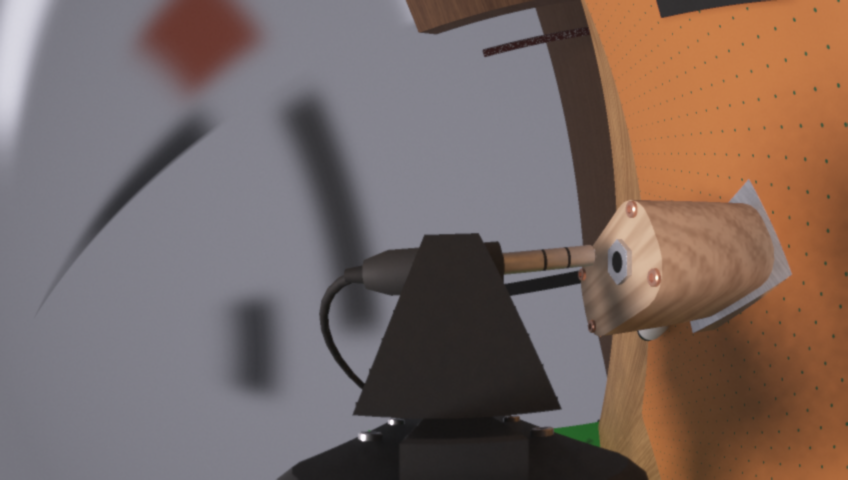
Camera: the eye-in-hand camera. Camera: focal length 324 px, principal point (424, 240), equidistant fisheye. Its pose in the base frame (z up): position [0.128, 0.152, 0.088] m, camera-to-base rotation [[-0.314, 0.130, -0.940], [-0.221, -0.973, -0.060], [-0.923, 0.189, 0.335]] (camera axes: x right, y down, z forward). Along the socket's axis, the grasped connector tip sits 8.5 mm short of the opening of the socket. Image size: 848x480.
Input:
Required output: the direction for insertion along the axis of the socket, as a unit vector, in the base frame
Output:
[-0.25, -0.19, -0.95]
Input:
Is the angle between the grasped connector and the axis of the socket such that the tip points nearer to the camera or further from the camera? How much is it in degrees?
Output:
1° further
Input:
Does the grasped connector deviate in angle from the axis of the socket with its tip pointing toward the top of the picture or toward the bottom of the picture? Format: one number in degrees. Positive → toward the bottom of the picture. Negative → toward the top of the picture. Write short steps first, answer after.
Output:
Tip at (593, 254)
50 mm back along its center line: (429, 269)
If it were straight, that would be at (429, 261)
The difference has a component of 8.6 px toward the bottom of the picture
At about 3.51 px/mm, that's 8.6 / 3.51 = 2.5 mm
Its back end leans asin(2.5 / 50) = 3° that way, so its tip points toward the top of the picture
Final answer: -3
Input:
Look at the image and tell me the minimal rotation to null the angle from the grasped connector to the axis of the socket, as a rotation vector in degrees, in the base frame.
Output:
[-2, -2, 1]
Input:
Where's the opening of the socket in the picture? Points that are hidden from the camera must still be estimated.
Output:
(617, 262)
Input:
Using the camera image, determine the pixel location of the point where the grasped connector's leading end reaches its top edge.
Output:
(592, 247)
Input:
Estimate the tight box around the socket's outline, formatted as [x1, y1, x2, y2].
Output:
[612, 251, 622, 273]
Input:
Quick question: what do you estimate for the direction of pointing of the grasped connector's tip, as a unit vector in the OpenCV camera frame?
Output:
[1.00, -0.08, -0.04]
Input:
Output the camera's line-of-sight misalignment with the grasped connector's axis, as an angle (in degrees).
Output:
63
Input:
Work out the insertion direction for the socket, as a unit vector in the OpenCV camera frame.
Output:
[1.00, -0.03, -0.07]
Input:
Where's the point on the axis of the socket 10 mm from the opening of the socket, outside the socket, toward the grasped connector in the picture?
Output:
(589, 263)
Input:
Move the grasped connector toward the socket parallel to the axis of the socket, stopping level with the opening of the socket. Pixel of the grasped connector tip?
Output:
(616, 253)
